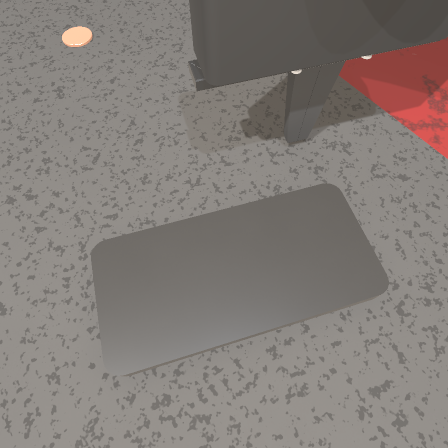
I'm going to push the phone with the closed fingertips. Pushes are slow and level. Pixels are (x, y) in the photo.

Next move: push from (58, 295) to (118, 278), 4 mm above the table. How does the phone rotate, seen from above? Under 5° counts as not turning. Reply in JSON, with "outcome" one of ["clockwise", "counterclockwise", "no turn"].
{"outcome": "no turn"}
